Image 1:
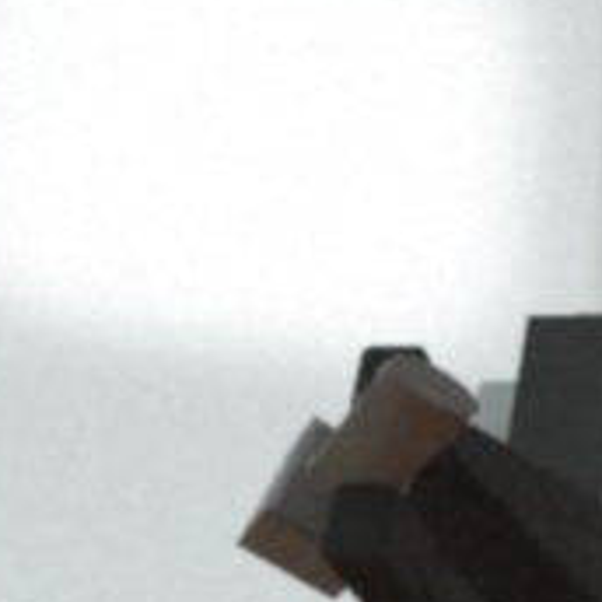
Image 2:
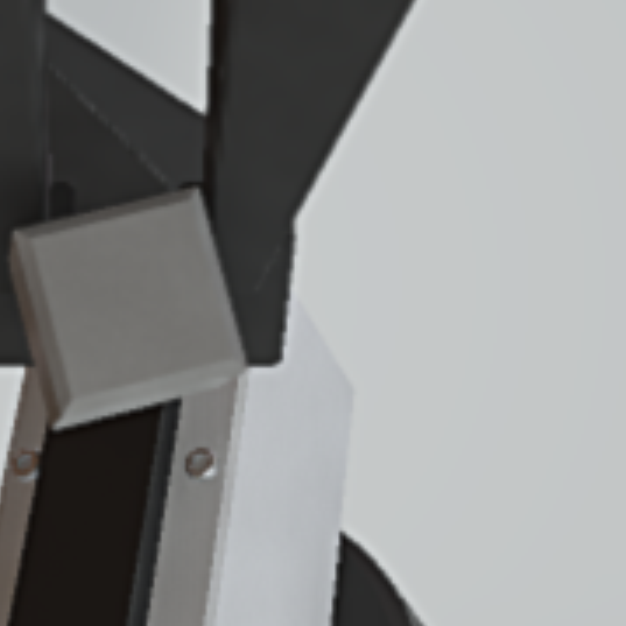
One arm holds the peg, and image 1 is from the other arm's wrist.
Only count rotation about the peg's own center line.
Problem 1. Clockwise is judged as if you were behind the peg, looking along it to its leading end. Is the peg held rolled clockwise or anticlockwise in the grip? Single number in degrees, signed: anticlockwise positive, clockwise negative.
15
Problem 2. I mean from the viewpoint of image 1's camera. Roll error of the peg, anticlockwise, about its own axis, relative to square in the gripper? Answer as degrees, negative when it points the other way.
-15
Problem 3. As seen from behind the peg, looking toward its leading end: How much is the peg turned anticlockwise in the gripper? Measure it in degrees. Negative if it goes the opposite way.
15
